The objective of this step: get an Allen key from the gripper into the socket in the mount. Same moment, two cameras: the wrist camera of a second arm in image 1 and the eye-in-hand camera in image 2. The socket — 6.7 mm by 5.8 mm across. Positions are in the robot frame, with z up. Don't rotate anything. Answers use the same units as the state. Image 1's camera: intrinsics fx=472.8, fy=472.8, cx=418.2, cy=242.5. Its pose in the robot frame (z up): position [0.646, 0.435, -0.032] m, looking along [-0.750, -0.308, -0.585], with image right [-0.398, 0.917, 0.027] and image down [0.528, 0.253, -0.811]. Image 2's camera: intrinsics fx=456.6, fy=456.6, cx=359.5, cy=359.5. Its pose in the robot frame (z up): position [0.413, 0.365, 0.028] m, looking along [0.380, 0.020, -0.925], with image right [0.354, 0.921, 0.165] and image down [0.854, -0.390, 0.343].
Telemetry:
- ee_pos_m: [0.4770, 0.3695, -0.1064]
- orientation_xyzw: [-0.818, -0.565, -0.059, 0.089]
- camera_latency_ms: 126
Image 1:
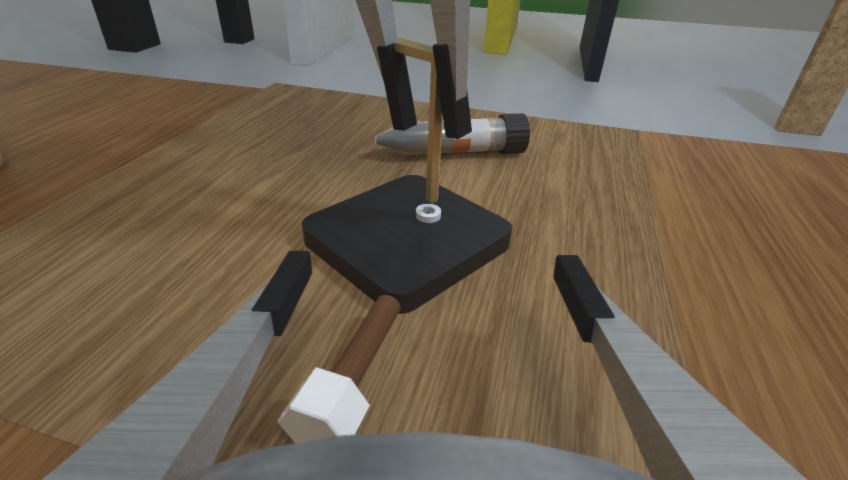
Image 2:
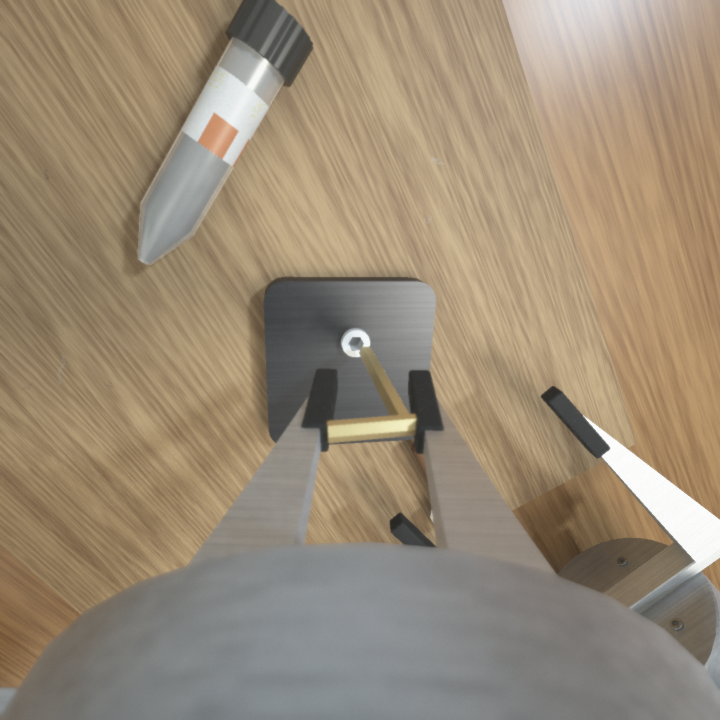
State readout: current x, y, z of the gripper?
[0.4770, 0.3695, -0.1064]

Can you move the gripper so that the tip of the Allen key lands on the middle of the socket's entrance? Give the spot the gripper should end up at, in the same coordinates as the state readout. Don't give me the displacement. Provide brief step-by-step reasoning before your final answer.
Now at [0.4770, 0.3695, -0.1064]
Move by [-0.0021, -0.0021, -0.0071]
x: 0.4770 - 0.0021 = 0.4749
y: 0.3695 - 0.0021 = 0.3674
z: -0.1064 - 0.0071 = -0.1135
Final answer: [0.4749, 0.3674, -0.1135]

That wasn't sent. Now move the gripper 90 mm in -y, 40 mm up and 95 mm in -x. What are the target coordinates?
[0.3820, 0.2795, -0.0664]
